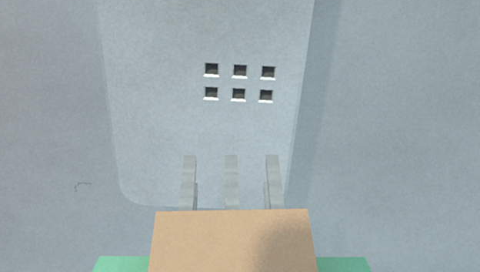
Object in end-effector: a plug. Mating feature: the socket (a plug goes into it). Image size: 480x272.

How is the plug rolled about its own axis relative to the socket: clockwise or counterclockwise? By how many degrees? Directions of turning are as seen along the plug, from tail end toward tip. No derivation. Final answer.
2° counterclockwise
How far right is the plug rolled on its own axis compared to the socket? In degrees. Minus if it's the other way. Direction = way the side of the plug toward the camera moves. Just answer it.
-2
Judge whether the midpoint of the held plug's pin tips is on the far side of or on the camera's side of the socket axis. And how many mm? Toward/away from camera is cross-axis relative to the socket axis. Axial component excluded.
7.5 mm to the camera's side
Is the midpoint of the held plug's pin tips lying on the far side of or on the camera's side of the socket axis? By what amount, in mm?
7.5 mm to the camera's side
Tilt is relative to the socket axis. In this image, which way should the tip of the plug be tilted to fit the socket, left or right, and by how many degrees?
Right, 3 degrees
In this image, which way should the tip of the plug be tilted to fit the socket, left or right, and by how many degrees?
Right, 3 degrees
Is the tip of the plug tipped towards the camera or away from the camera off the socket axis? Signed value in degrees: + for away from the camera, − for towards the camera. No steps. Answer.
-4
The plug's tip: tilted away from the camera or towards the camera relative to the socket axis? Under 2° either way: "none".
towards
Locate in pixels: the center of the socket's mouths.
(239, 83)
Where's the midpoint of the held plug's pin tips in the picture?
(231, 173)
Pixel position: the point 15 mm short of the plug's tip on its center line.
(232, 236)
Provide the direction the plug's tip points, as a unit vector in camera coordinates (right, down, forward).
[-0.06, -0.61, 0.79]
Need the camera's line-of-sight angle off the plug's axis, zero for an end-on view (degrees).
48
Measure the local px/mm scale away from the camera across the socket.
2.9
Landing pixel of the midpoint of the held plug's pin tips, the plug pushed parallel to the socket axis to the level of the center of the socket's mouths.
(237, 60)
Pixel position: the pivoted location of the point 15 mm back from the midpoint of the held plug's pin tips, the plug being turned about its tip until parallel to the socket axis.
(227, 233)
